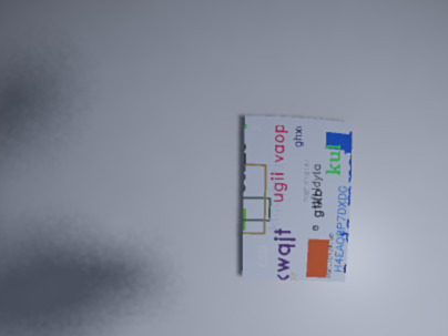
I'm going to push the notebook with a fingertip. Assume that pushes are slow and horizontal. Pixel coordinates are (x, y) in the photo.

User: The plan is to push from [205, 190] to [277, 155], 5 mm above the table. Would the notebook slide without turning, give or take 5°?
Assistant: No
